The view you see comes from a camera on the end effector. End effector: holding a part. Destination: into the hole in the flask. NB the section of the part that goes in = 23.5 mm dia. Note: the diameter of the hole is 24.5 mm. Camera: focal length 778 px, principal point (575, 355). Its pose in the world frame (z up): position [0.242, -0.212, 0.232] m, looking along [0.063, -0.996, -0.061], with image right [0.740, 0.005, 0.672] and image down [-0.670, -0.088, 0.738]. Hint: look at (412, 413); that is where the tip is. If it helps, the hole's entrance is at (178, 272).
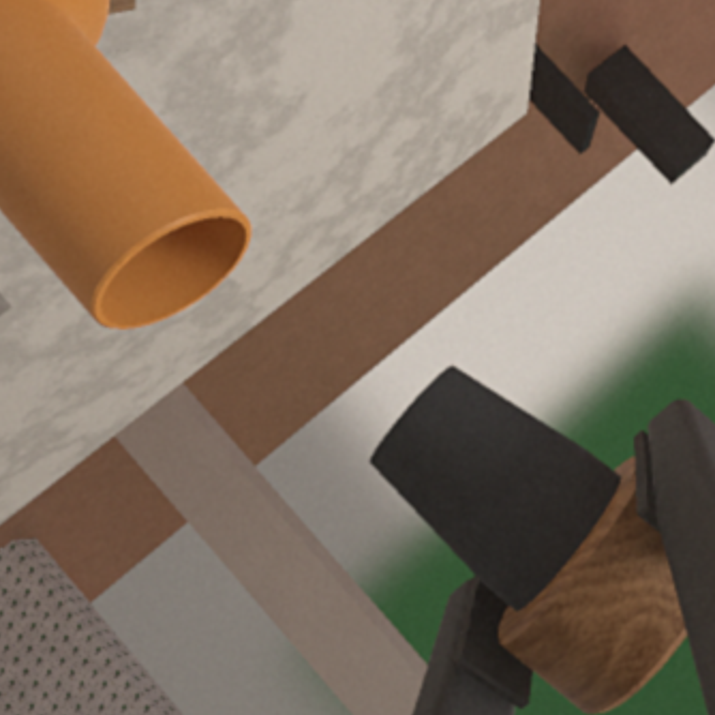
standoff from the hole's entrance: 42.3 mm
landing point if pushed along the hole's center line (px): (221, 199)
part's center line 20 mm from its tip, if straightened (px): (505, 518)
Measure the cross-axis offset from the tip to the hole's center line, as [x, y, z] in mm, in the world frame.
[-13.7, -8.4, 0.0]
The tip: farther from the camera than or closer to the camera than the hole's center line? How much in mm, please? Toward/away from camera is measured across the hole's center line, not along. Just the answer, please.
10.8 mm closer
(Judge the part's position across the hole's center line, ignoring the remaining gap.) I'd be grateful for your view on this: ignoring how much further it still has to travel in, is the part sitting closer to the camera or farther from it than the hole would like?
closer
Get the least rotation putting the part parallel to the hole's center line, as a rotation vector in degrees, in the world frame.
[-3, -9, 0]
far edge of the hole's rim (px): (202, 295)
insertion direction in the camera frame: [-0.67, -0.74, 0.06]
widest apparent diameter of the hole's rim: 166 px
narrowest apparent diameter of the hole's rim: 72 px
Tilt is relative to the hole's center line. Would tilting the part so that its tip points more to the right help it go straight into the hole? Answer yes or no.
yes
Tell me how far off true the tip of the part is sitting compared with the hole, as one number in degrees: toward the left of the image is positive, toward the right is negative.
9°
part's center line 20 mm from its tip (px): (520, 502)
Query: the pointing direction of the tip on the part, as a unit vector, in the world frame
[-0.15, 0.04, -0.99]
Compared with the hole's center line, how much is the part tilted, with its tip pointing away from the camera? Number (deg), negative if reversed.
-1
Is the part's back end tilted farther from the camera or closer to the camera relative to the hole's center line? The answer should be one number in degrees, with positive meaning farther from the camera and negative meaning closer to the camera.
1
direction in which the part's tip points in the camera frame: [-0.77, -0.63, 0.01]
